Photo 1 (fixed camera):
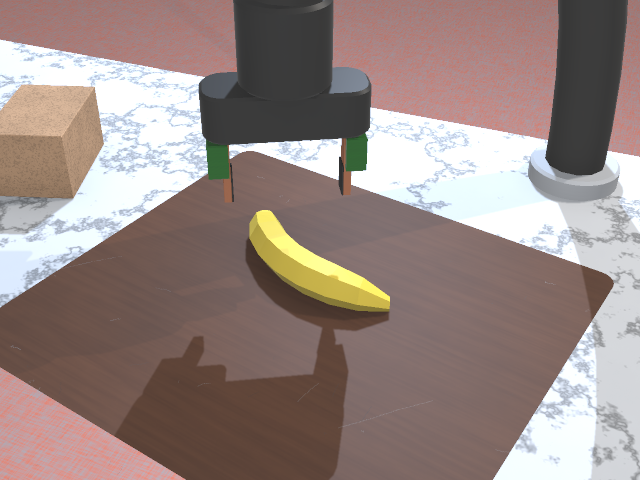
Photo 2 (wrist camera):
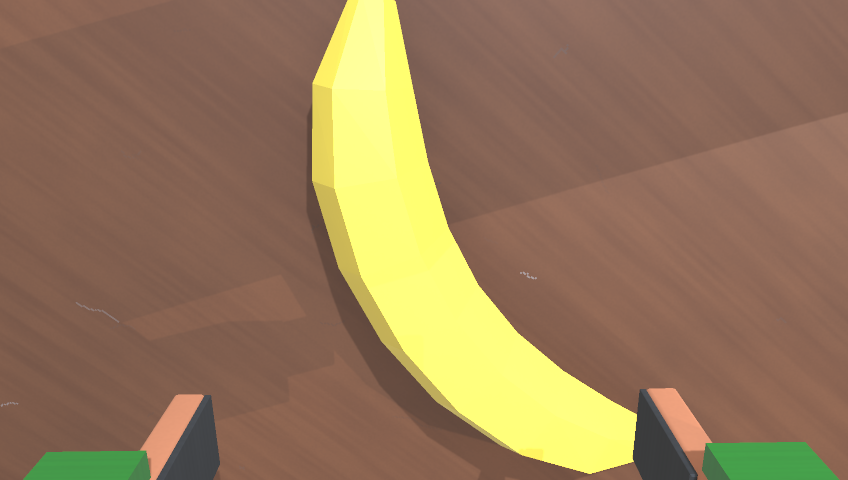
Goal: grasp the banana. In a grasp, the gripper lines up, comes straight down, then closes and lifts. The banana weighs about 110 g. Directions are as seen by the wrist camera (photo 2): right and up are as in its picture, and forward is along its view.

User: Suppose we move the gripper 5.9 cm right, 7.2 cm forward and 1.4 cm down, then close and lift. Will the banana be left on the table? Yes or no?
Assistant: Yes

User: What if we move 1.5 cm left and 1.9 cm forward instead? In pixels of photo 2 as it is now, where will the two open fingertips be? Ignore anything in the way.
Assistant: (179, 406) and (548, 401)

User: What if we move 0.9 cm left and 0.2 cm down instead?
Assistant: (170, 437) and (589, 431)

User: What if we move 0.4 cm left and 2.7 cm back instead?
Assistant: (141, 476) and (664, 469)

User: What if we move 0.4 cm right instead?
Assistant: (236, 429) and (655, 423)

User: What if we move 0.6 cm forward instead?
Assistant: (224, 422) and (627, 416)

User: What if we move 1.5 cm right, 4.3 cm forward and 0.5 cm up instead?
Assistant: (319, 367) and (639, 363)

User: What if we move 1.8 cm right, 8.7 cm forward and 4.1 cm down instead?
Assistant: (350, 477) and (606, 473)
